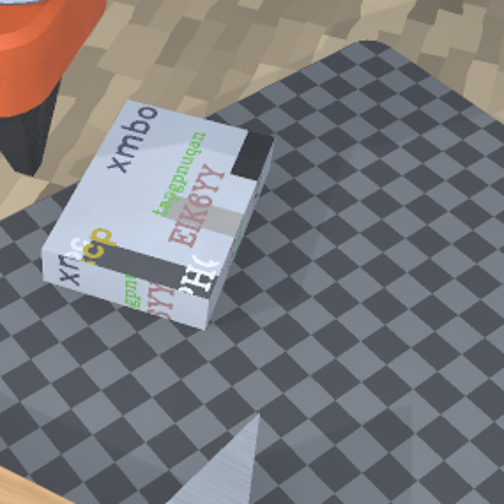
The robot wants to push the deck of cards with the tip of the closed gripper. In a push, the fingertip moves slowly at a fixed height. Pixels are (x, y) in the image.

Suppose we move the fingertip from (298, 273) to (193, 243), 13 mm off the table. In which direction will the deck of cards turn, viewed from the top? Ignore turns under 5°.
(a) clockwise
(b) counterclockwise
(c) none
a
